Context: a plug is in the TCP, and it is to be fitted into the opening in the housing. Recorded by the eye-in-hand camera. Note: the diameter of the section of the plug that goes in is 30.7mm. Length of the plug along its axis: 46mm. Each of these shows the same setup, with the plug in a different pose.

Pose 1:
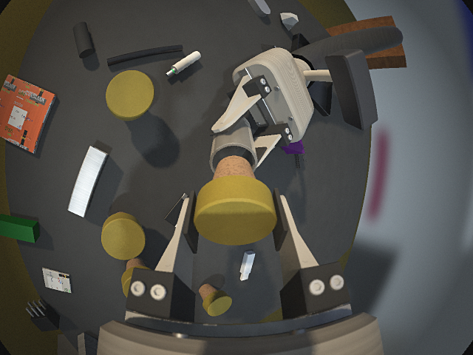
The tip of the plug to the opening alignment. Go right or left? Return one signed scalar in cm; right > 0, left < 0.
0.00
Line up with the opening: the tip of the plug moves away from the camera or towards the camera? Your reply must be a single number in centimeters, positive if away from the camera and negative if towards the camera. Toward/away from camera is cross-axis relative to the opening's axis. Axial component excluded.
0.00
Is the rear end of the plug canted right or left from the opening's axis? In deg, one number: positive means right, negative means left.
0
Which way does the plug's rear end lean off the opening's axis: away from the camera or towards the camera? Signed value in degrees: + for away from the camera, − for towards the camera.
0
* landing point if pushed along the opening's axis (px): (233, 164)

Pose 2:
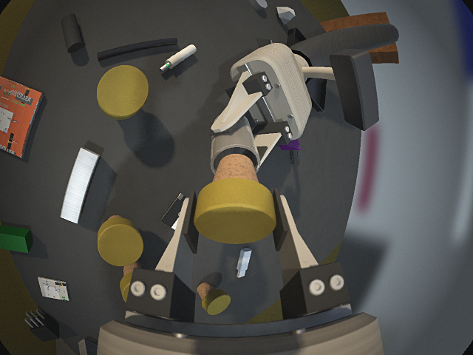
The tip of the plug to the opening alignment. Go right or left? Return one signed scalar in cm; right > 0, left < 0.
0.00
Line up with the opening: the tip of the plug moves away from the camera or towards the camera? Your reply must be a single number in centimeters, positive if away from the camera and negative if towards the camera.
0.00
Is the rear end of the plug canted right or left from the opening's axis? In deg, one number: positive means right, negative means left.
-5
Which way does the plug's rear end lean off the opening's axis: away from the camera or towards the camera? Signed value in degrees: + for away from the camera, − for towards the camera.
2
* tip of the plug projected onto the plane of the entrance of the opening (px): (235, 165)

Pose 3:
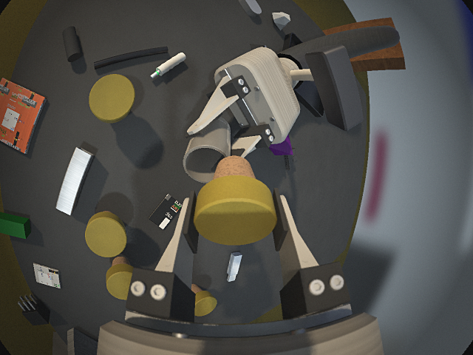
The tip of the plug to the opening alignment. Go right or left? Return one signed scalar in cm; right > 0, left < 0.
-1.95
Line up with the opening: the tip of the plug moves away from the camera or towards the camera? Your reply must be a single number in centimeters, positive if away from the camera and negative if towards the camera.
0.24
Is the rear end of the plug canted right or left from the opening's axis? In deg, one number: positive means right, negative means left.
0
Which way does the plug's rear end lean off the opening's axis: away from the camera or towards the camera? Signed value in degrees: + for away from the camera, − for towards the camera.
0
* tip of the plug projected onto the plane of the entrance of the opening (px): (233, 165)

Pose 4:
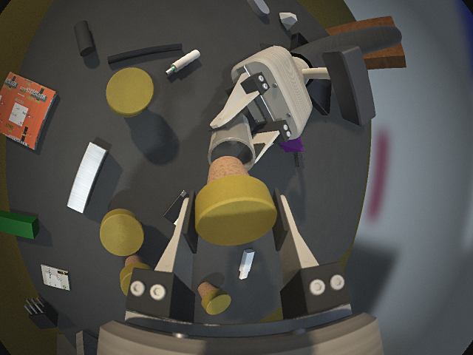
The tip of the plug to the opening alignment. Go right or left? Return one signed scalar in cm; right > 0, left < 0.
0.37
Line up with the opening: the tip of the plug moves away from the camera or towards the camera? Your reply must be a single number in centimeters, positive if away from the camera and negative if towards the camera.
-0.25
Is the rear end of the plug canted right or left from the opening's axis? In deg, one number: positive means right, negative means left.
8
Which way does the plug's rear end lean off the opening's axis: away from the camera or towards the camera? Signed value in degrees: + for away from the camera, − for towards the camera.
0
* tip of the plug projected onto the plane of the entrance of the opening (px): (226, 161)

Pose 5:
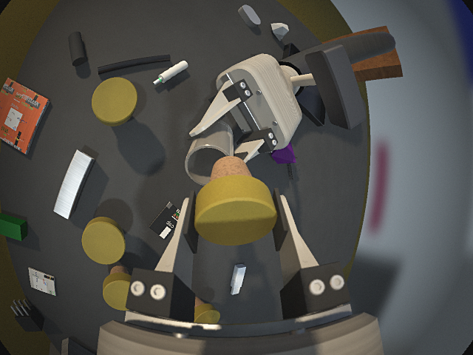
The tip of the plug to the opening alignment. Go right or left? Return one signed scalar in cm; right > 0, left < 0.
-1.46
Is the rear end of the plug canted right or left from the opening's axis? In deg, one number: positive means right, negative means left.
5
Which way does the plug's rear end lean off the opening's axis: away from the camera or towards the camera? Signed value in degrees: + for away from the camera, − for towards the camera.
4
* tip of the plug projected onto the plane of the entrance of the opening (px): (229, 169)

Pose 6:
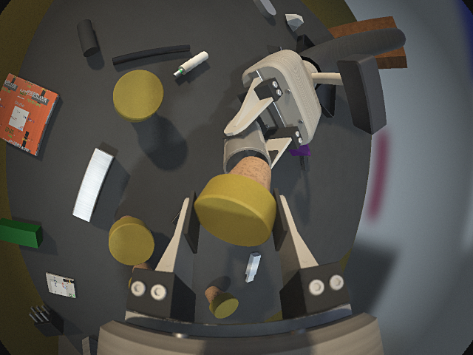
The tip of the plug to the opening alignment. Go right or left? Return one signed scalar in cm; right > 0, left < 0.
-0.44
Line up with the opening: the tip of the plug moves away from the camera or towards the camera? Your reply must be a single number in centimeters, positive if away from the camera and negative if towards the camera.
0.10
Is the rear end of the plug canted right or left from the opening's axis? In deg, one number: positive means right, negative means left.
-21
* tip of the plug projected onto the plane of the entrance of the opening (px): (253, 166)

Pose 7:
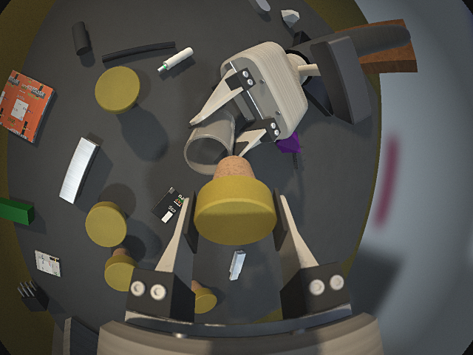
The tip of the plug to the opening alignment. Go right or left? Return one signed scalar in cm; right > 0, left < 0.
-1.99
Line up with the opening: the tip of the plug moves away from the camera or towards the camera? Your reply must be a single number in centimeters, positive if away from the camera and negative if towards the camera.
-0.27
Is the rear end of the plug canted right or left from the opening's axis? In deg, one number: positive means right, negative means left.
4
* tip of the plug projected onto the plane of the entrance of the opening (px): (234, 164)

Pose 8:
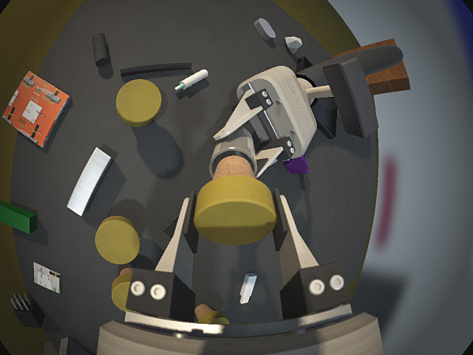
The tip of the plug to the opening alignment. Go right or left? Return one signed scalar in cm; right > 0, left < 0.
-0.05
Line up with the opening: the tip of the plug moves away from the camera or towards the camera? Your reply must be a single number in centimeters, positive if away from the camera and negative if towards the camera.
0.26
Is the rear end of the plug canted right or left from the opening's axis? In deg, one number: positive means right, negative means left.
4
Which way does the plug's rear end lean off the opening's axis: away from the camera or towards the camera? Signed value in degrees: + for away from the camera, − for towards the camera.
9
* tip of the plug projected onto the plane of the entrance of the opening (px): (234, 167)
